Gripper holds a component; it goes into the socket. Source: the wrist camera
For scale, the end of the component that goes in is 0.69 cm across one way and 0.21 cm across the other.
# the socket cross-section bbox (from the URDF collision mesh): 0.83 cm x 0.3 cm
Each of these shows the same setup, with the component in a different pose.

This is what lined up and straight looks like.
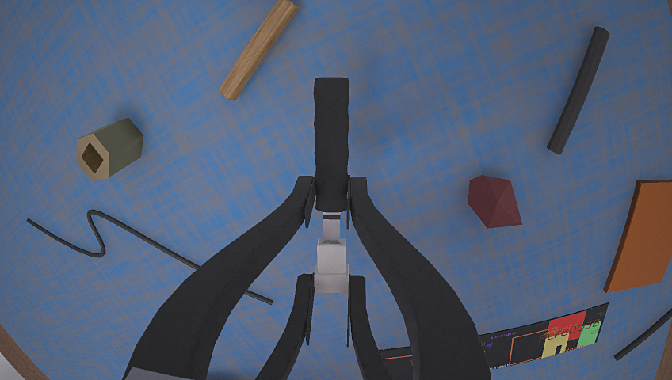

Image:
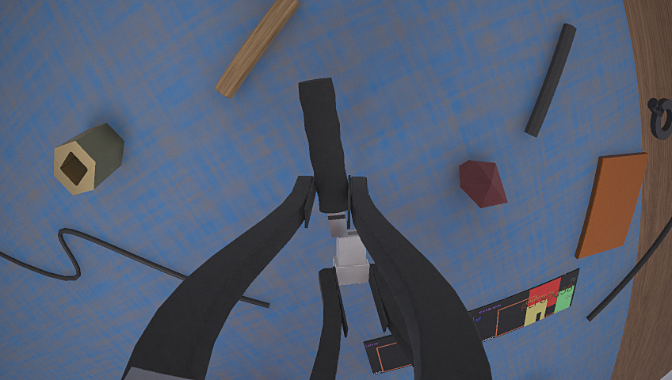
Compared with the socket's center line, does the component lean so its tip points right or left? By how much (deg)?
right, 8 deg
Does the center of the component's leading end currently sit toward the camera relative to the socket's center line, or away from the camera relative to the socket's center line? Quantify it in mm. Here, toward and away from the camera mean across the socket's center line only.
toward, 3.2 mm
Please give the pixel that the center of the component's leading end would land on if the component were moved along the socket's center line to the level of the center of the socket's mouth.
(339, 236)
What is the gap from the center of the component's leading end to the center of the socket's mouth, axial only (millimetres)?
0.7 mm

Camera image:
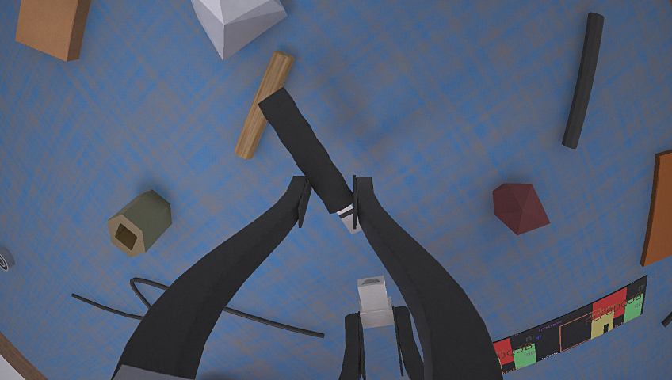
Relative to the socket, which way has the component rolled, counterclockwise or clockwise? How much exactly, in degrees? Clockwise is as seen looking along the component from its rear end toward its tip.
clockwise, 7 deg
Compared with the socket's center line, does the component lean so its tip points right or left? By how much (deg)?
right, 20 deg
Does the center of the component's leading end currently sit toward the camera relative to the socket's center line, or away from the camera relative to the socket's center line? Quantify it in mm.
away, 2.2 mm
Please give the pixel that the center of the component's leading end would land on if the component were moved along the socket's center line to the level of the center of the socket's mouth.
(368, 278)
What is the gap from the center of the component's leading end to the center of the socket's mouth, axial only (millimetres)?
25.1 mm

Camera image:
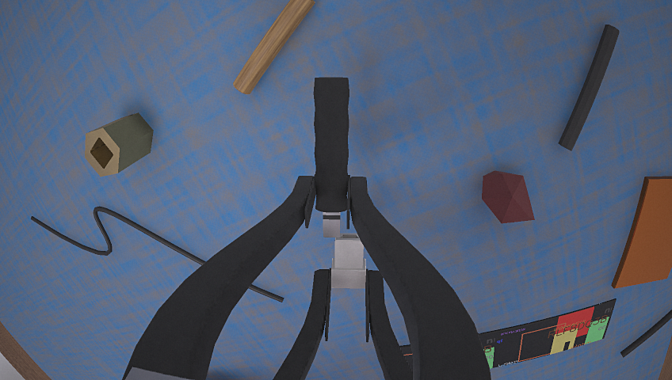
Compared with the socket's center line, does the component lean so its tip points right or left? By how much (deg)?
0 deg
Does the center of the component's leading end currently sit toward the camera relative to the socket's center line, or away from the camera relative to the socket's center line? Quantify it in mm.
toward, 0.2 mm
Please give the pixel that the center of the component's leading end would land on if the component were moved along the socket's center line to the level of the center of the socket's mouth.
(331, 236)
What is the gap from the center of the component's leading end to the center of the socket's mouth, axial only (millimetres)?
0.2 mm

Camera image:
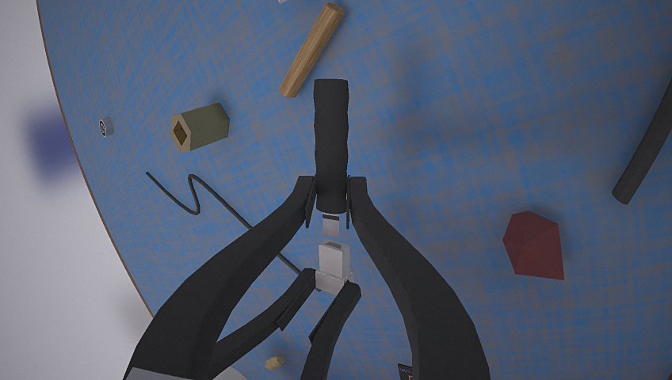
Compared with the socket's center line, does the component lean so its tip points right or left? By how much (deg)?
left, 1 deg
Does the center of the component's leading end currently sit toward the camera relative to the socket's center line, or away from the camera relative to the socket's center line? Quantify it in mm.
toward, 1.5 mm
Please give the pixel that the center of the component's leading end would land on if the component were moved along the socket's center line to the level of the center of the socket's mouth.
(331, 246)
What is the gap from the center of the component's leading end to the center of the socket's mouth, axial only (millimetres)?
5.9 mm

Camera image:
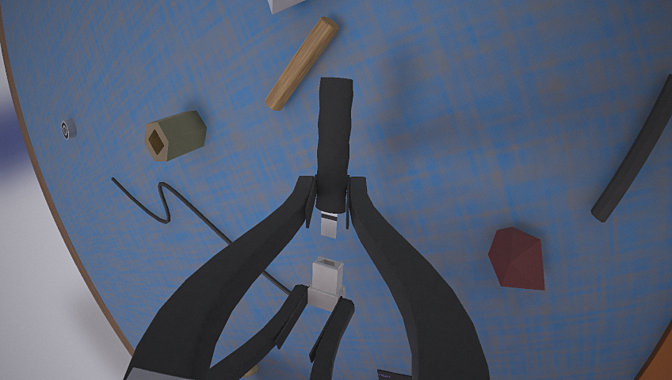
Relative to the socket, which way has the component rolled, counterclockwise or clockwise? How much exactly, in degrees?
0 deg
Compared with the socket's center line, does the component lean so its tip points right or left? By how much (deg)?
0 deg
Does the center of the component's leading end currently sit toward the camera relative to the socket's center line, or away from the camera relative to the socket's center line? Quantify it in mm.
0.0 mm
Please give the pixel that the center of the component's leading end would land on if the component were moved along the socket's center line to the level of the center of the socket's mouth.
(328, 262)
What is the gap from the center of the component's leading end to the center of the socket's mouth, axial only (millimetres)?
13.8 mm

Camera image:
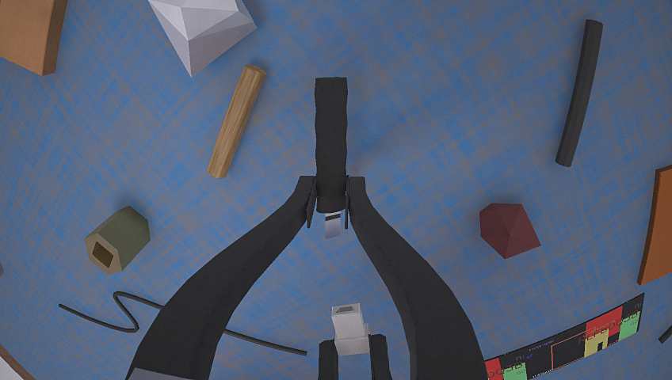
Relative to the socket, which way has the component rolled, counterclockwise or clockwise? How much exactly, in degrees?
counterclockwise, 32 deg
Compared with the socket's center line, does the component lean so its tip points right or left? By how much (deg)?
left, 11 deg
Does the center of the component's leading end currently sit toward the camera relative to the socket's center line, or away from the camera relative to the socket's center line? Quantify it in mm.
away, 15.0 mm
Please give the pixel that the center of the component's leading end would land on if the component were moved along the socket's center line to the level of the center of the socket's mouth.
(344, 288)
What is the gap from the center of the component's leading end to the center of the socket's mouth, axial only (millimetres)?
27.7 mm

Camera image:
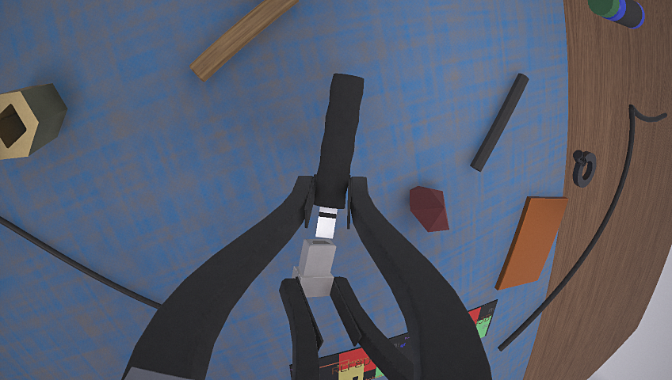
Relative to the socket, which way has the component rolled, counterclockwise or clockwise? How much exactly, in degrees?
clockwise, 20 deg
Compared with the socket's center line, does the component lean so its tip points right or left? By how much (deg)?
right, 4 deg
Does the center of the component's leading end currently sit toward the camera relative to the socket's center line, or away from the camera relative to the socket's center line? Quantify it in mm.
toward, 0.8 mm
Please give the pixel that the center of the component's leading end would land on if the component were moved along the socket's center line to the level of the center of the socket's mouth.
(322, 243)
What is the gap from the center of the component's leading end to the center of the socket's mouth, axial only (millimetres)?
2.9 mm
